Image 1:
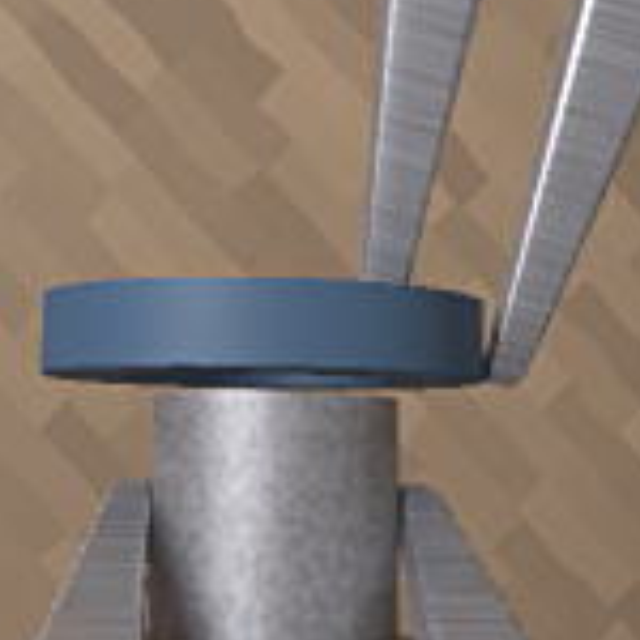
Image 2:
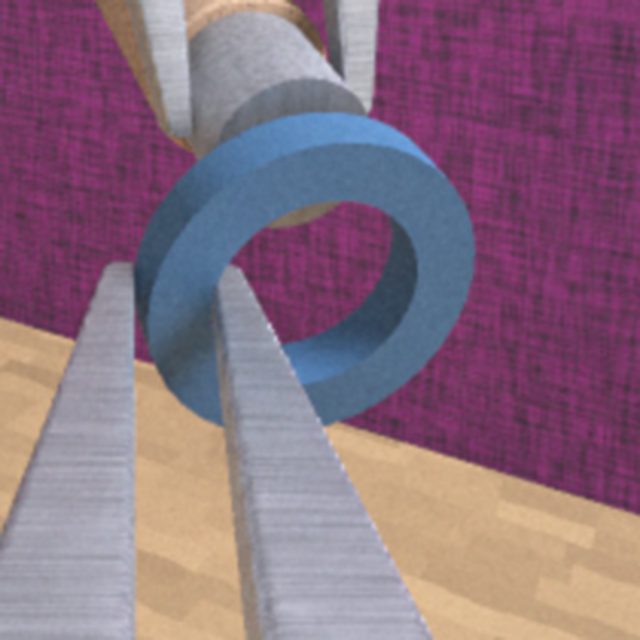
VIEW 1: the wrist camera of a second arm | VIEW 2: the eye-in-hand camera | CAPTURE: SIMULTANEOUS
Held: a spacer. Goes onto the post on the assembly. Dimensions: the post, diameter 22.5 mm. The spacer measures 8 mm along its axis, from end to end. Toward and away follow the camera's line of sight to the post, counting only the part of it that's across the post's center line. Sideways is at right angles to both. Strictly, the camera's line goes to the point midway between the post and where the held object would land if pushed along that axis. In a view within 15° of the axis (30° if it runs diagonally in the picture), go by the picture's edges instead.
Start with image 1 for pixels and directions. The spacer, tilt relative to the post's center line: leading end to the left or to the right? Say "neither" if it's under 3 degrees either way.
neither
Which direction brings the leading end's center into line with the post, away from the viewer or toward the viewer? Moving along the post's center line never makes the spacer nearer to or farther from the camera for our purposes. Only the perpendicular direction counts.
Toward
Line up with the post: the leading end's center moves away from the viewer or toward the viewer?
Toward
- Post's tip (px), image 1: [276, 396]
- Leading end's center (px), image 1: [261, 380]
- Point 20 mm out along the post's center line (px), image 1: [279, 182]
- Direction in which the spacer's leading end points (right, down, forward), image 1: [-0.02, 0.97, -0.25]
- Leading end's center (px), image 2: [294, 258]
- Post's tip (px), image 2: [293, 154]
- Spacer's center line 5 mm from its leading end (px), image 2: [308, 281]
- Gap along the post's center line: 2.2 mm
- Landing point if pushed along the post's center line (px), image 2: [288, 249]
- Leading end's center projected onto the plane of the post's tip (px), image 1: [260, 402]
